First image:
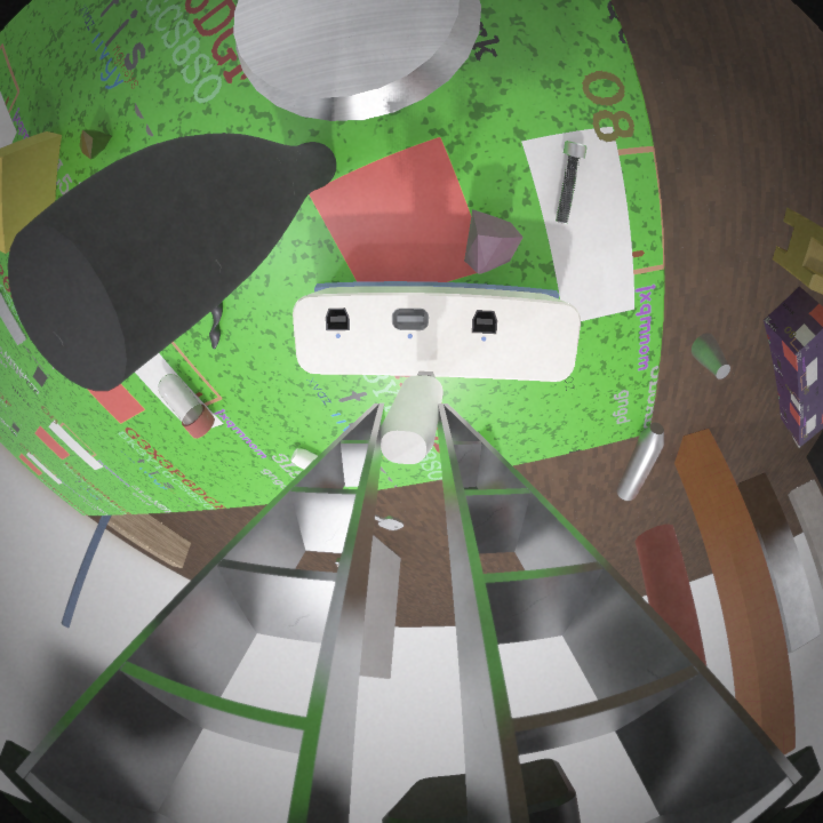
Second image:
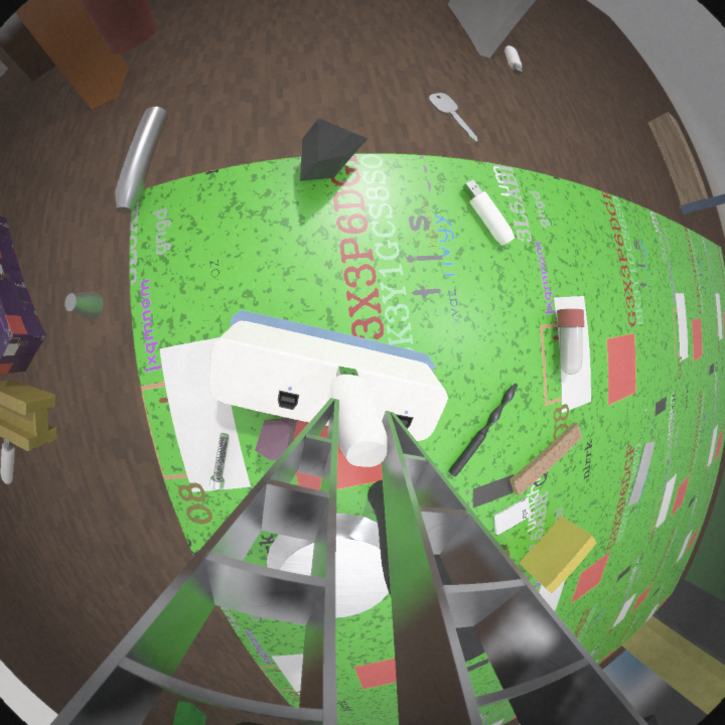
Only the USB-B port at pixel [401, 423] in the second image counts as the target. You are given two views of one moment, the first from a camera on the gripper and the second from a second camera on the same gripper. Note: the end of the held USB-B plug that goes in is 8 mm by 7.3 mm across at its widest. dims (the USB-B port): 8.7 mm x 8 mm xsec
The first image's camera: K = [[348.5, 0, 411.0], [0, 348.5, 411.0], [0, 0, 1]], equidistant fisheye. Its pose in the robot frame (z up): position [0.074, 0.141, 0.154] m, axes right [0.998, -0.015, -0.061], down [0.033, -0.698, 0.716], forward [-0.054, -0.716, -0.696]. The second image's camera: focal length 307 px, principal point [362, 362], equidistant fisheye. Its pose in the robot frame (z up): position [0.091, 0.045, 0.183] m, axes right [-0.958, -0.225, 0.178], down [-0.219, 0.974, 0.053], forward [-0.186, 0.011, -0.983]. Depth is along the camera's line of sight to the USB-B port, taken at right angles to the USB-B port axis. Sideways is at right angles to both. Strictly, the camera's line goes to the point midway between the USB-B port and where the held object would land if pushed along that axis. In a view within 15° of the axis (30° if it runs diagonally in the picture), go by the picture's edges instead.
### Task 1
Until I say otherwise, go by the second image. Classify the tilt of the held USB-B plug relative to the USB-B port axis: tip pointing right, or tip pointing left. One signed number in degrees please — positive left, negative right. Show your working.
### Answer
Tip at [345, 374]
50 mm back along its center line: [365, 450]
If it were straight, that would be at [352, 447]
The difference has a component of 12.2 px right
At about 3.41 px/mm, that's 12.2 / 3.41 = 3.6 mm
Its back end leans asin(3.6 / 50) = 4° that way, so its tip points left
Answer: 4
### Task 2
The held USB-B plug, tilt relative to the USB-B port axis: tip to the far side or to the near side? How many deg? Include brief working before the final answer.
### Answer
Tip at [345, 374]
50 mm back along its center line: [365, 450]
If it were straight, that would be at [352, 447]
The difference has a component of 6.5 px to the far side
At about 2.64 px/mm, that's 6.5 / 2.64 = 2.5 mm
Its back end leans asin(2.5 / 50) = 3° that way, so its tip points to the near side
Answer: near side, 3°
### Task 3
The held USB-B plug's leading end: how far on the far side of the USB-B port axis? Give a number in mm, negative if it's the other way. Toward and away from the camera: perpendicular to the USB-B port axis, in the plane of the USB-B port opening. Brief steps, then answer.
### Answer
The second image: tip at [345, 374], USB-B port at [401, 423]
The first image: tip at [425, 379], USB-B port at [337, 319]
Let g be the gap along the axis, d the offset away from the second image's camera, and s the offset to the right in the second image
s ≈ -20.0 mm
In the second image it looks -27.7 mm out along the axis: 0.59 g + 0.8 d + 0.09 s = -27.7
In the first image it looks 38.2 mm across the axis (down is positive): -1.0 d - 0.06 s = 38.2
Solving: g = 6.3 mm, d = -37.0 mm
Answer: -37.0
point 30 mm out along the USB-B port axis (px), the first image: [312, 336]
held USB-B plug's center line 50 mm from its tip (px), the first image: [404, 444]
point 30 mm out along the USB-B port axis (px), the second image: [415, 461]
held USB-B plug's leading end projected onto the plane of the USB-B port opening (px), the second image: [344, 368]
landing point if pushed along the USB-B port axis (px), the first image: [426, 374]
